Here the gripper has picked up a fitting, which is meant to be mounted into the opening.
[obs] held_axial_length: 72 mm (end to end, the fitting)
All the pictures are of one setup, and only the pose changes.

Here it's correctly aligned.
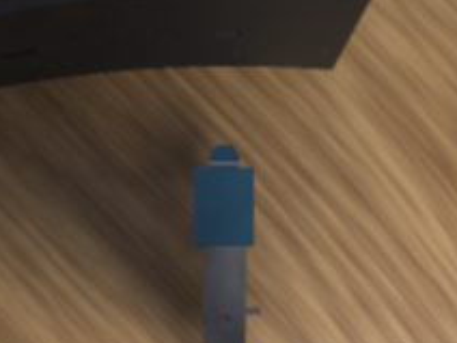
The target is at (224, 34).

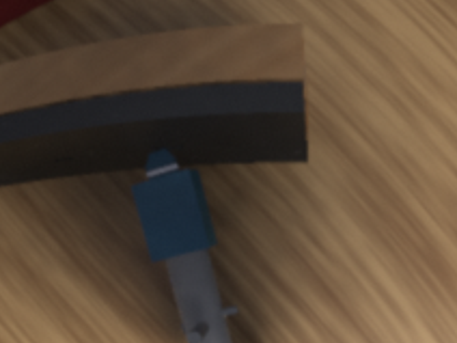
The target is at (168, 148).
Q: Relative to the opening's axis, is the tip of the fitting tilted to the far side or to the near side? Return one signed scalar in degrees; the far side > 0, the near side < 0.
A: -4
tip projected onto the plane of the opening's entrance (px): (158, 149)

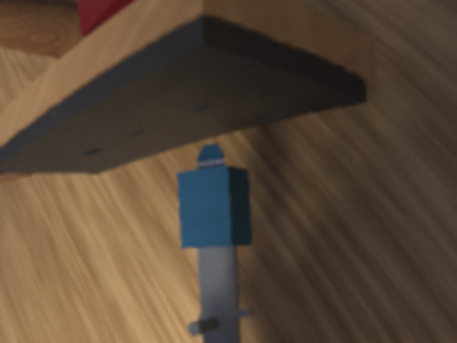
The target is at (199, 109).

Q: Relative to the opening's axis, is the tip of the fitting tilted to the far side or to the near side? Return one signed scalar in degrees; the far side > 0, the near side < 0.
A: -1
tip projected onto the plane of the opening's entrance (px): (211, 110)

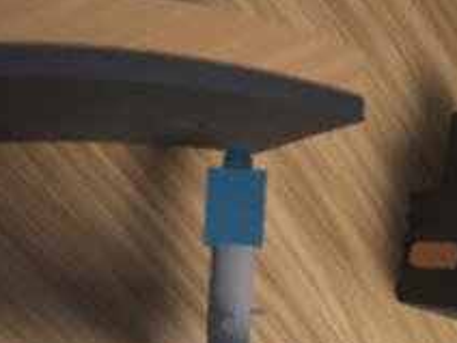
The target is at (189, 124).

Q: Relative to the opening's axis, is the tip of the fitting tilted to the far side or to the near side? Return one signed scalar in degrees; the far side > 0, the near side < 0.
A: 1
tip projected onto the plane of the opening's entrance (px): (238, 132)

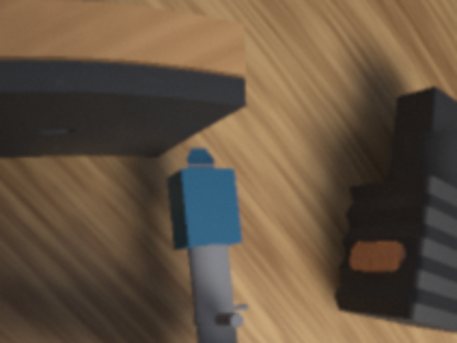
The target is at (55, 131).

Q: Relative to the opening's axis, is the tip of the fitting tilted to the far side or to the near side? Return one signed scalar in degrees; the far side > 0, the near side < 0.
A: 2
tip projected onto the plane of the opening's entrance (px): (197, 146)

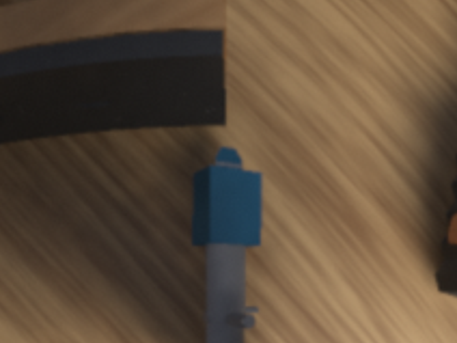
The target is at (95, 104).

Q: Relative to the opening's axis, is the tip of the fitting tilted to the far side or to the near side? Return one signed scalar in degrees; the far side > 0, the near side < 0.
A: 1
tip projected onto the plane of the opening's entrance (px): (227, 108)

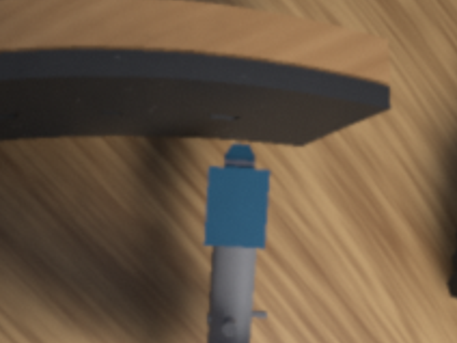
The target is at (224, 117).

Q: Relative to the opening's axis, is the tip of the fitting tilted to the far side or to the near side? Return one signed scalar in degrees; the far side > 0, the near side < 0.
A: -3
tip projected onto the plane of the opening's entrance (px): (241, 114)

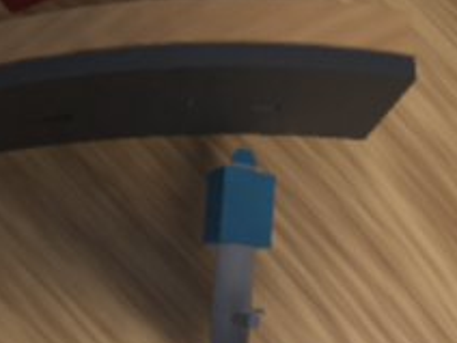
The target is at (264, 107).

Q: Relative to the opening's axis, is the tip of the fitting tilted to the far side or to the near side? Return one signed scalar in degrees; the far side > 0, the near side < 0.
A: 0
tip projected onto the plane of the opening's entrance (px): (243, 109)
